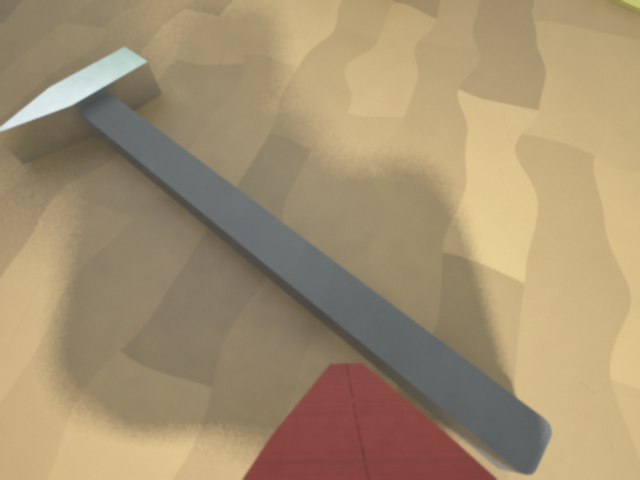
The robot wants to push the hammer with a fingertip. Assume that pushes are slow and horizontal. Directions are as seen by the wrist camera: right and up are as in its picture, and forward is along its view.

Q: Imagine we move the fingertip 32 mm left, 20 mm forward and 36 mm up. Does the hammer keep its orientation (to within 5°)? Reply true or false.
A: true
